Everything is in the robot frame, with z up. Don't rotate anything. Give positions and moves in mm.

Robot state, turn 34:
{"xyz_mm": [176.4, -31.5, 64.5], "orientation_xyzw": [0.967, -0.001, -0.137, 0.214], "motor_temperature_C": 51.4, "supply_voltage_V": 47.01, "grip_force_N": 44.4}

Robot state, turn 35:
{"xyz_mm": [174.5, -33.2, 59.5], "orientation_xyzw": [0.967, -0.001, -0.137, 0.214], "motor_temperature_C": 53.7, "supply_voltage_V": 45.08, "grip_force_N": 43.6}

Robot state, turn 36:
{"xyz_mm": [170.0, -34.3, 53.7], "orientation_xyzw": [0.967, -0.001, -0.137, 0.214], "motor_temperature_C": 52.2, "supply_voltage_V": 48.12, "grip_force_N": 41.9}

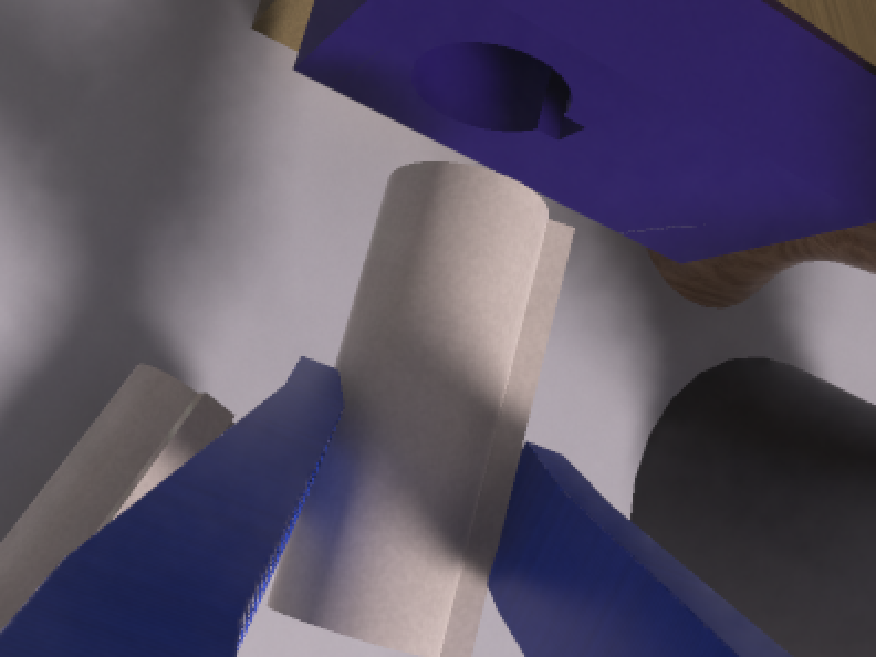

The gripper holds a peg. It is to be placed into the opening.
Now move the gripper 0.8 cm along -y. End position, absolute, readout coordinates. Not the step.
[170.0, -42.3, 53.7]
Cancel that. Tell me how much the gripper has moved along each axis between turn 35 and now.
[-4.5, -1.1, -5.8]
